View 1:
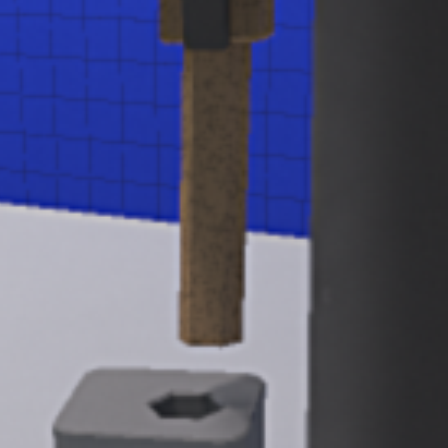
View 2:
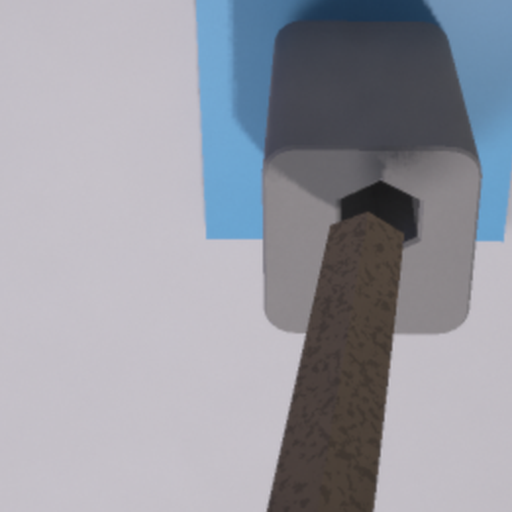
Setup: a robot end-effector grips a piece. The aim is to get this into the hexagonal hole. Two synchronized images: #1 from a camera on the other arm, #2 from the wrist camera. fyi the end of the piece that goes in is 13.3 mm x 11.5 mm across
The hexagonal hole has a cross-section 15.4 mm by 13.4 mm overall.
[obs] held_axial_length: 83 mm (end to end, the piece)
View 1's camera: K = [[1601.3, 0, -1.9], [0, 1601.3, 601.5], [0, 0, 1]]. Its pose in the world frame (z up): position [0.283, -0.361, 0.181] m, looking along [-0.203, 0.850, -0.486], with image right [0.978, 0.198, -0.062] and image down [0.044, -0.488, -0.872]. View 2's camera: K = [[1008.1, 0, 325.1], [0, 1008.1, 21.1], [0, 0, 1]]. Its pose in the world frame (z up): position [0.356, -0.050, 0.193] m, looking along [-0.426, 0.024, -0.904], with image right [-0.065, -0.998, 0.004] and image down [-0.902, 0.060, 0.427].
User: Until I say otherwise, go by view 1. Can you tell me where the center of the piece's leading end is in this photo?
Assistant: [210, 340]
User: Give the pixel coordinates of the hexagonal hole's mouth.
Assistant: [186, 404]
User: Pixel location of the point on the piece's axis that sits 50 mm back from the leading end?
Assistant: [216, 82]
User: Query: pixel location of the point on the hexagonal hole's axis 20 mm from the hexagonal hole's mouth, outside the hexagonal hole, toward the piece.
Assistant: [185, 311]
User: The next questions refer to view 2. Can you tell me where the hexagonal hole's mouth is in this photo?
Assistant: [379, 220]
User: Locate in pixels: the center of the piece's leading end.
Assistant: [365, 246]
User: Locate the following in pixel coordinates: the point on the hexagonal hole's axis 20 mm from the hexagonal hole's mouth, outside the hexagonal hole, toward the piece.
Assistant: [386, 300]
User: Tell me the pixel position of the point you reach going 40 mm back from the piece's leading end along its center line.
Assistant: [331, 454]
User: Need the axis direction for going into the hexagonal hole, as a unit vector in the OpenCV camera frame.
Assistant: [0.00, -0.43, 0.90]
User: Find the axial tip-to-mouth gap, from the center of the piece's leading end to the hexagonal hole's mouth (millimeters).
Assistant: 12.9 mm
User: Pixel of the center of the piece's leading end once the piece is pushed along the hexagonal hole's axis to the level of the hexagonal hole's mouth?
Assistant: [362, 198]
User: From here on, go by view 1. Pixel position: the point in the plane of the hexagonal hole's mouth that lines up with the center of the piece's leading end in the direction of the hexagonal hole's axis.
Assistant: [210, 400]
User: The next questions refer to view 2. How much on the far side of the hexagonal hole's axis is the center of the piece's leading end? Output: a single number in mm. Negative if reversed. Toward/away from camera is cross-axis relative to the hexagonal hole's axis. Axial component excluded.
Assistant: -4.8
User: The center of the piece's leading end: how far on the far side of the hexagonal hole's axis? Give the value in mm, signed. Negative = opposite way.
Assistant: -4.8
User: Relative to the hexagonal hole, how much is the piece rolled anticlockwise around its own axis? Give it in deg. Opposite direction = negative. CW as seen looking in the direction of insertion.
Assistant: -1
